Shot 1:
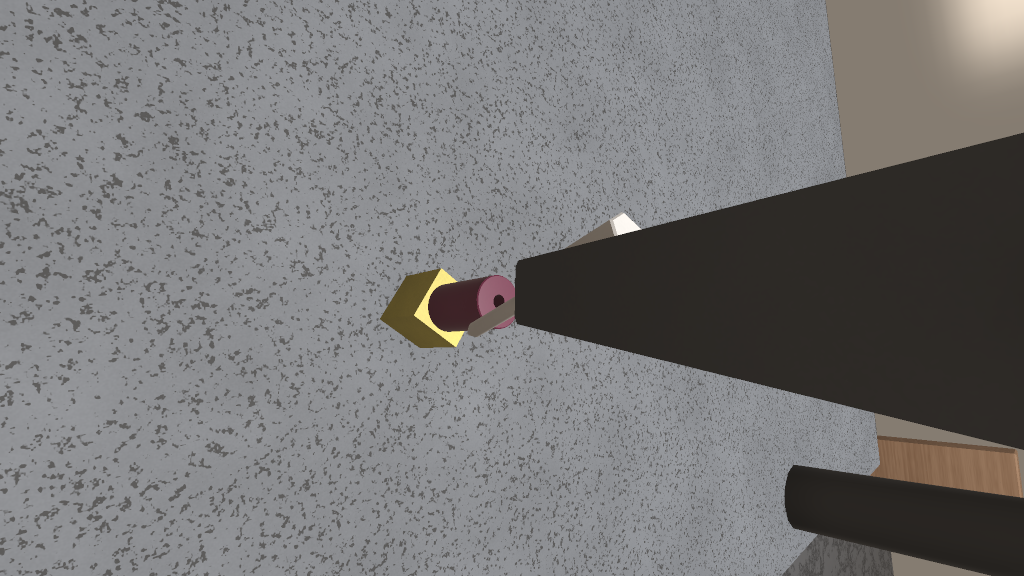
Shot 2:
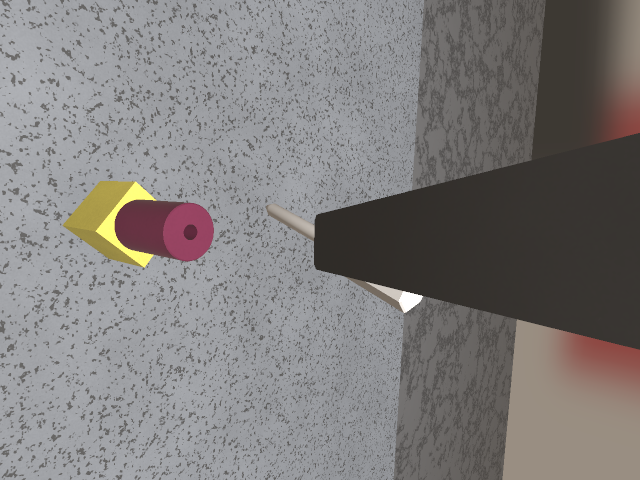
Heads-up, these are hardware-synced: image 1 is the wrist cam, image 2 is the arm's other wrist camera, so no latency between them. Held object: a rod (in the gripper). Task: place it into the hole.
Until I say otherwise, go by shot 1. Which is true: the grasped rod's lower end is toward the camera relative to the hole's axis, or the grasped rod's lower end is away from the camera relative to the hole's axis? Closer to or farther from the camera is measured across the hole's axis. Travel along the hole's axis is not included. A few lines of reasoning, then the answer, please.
Shot 1: tip at (469, 332), hole at (499, 301)
Shot 2: tip at (267, 207), hole at (190, 232)
Let g be the gap along the axis, d the offset away from shot 1's camera, and s the offset downward in shot 1
s ≈ 9.2 mm
In shot 1 it looks -10.0 mm out along the axis: 0.64 g + 0.77 d - 0.03 s = -10.0
In shot 2 it looks 24.0 mm out along the axis: 0.57 g - 0.81 d - 0.11 s = 24.0
Solving: g = 11.9 mm, d = -22.5 mm
Answer: toward
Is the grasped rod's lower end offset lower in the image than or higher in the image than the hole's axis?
lower
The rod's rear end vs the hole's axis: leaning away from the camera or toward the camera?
away
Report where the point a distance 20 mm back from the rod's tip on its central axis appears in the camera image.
(511, 308)
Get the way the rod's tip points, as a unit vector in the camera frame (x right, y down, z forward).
[-0.65, 0.39, 0.65]
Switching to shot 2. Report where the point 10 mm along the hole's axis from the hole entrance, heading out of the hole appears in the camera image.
(209, 234)
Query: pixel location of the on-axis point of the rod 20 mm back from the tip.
(307, 229)
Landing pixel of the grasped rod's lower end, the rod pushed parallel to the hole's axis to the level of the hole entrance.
(244, 205)
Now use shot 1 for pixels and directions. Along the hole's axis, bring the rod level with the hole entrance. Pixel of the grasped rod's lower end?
(447, 334)
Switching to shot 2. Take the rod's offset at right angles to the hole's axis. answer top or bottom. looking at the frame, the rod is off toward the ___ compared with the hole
top
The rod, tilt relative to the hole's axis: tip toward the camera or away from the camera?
away
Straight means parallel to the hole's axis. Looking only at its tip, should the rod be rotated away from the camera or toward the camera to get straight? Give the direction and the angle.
Toward the camera, 2°
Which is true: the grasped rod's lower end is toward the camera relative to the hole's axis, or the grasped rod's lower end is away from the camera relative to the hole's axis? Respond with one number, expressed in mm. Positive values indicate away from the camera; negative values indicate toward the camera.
+21.8
